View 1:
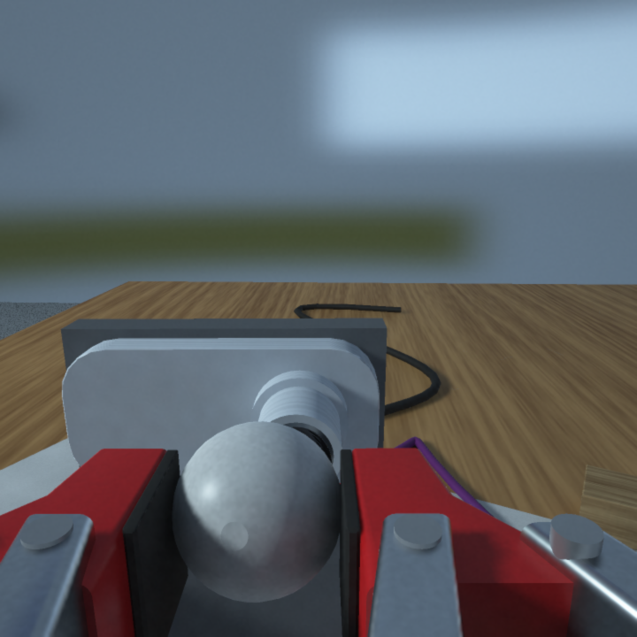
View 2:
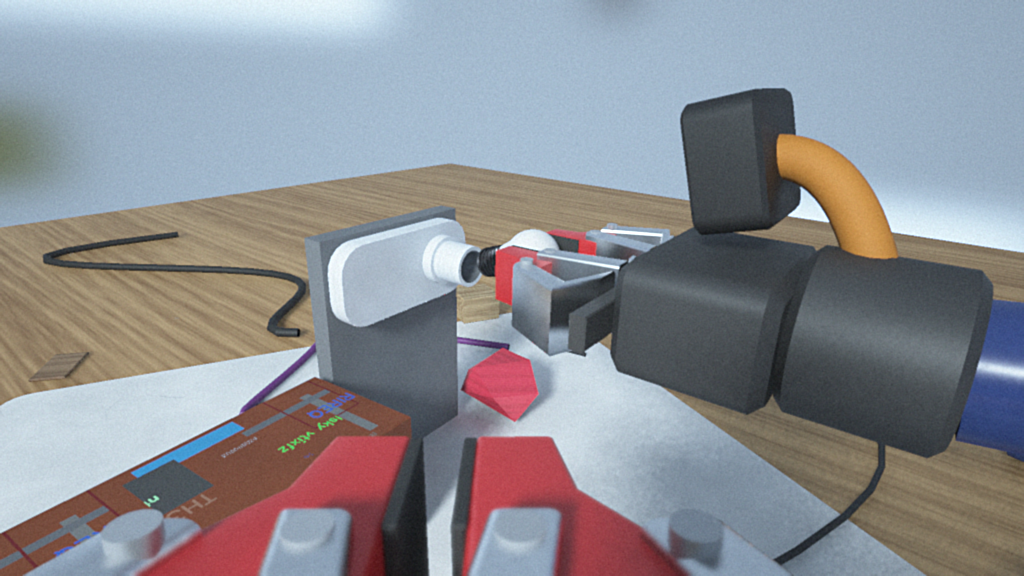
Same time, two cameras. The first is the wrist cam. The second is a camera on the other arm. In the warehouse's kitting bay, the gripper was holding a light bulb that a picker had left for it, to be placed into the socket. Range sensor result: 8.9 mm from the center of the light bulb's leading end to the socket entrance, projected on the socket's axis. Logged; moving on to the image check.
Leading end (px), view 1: x=297, y=462
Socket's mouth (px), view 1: x=296, y=456
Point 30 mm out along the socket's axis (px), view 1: x=287, y=557
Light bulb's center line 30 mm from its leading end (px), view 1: x=256, y=509
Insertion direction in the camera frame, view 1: [0.01, -0.26, 0.97]
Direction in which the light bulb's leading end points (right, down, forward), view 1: [0.14, 0.06, 0.99]
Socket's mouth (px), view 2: x=471, y=266
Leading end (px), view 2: x=487, y=262
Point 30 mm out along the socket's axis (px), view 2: x=524, y=280
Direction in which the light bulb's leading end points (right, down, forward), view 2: [-0.69, 0.04, 0.73]
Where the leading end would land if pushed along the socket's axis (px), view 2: x=472, y=258
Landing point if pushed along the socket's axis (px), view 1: x=298, y=439
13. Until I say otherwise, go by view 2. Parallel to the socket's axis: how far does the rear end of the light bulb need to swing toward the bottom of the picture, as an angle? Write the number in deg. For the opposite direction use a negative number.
14
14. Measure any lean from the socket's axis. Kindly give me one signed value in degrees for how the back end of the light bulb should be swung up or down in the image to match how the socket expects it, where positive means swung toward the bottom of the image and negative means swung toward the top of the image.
+14°
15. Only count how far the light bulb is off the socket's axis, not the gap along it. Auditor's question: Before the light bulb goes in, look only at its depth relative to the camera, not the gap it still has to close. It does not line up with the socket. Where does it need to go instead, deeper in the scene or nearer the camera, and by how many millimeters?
Deeper in the scene, 1 mm
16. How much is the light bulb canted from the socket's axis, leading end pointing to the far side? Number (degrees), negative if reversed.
14
